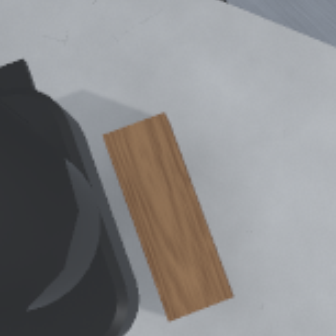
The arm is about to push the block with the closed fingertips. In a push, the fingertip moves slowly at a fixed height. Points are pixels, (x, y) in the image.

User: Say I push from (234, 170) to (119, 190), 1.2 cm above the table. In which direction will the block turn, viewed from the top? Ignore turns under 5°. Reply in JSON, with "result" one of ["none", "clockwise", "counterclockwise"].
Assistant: {"result": "counterclockwise"}

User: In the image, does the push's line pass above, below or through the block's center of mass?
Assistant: Above it

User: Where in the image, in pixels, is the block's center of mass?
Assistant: (169, 216)

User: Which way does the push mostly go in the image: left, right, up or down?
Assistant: left
